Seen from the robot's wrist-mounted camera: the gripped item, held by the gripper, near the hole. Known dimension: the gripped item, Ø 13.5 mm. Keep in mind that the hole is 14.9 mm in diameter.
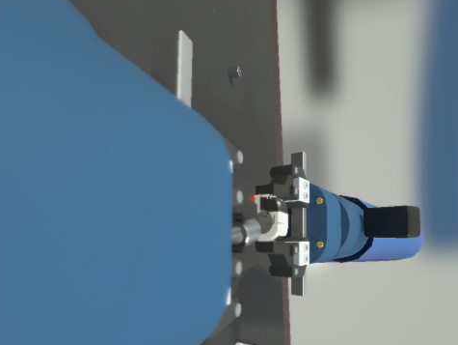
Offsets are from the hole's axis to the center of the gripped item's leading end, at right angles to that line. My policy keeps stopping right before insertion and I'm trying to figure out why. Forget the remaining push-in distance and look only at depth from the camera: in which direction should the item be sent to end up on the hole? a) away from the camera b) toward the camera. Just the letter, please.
a
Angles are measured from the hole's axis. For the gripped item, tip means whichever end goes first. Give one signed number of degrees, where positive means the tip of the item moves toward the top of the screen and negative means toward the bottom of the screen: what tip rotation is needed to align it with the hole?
-10
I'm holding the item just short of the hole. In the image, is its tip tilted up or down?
Up
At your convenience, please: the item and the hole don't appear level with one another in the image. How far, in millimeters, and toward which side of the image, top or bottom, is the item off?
Toward the bottom, 5.5 mm
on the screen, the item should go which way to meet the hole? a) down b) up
b
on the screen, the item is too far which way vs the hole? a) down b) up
a
